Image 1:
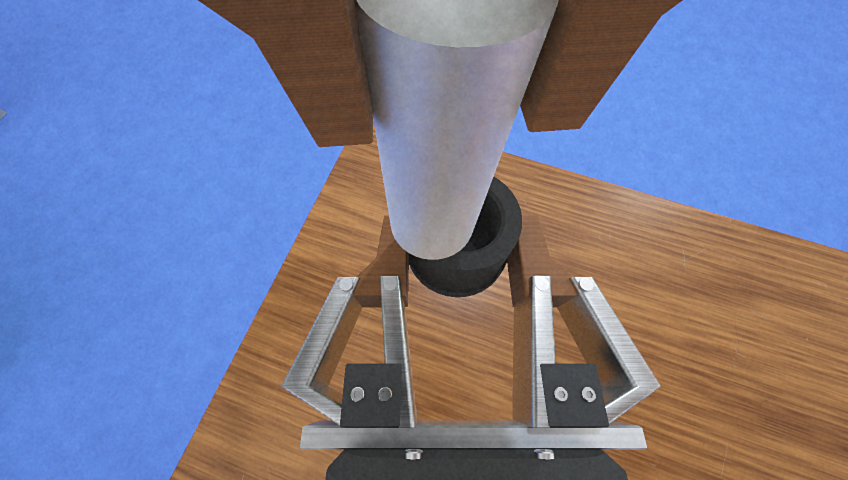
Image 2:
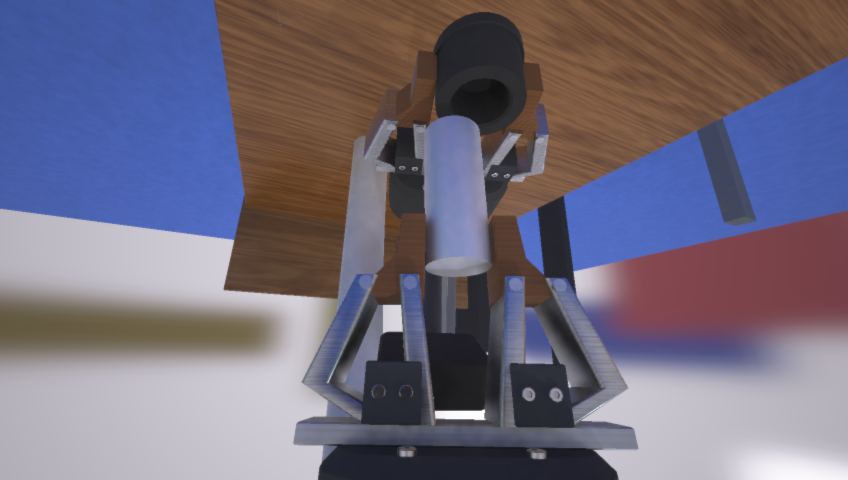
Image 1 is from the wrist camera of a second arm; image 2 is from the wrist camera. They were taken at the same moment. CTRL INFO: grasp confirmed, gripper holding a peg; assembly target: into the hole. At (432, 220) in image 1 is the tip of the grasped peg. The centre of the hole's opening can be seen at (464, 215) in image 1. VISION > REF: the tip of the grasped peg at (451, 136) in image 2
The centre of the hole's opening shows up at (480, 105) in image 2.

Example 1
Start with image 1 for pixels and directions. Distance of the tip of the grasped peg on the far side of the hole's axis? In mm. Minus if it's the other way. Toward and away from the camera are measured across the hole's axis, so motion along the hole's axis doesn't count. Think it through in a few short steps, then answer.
Image 1: tip at (432, 220), hole at (464, 215)
Image 2: tip at (451, 136), hole at (480, 105)
Let g be the gap along the axis, d the offset away from image 1's camera, and s the offset to the right in image 1
s ≈ -10.2 mm
In image 1 it looks -4.0 mm out along the axis: 0.5 g + 0.87 d + 0.08 s = -4.0
In image 2 it looks 11.4 mm out along the axis: 0.7 g - 0.63 d + 0.33 s = 11.4
Solving: g = 11.7 mm, d = -10.4 mm
Final answer: -10.4

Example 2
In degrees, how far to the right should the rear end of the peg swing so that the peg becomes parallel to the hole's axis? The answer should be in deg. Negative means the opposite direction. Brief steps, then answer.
Tip at (432, 220)
50 mm back along its center line: (445, 79)
If it were straight, that would be at (439, 80)
The difference has a component of 6.4 px to the right
At about 6.0 px/mm, that's 6.4 / 6.0 = 1.1 mm
Its rear end leans asin(1.1 / 50) = 1° that way, so its tip points to the left
Final answer: -1
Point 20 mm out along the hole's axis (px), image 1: (471, 182)
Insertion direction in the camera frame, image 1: [0.00, 0.41, 0.91]
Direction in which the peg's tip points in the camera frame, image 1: [-0.02, 0.41, 0.91]
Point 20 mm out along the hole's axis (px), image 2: (482, 140)
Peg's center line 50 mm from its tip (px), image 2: (456, 234)
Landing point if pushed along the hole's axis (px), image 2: (451, 116)
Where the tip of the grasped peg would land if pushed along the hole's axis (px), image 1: (431, 236)

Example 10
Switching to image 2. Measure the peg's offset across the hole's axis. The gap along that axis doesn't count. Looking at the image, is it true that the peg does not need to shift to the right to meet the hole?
No

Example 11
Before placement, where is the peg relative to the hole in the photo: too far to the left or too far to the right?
It's too far to the left.
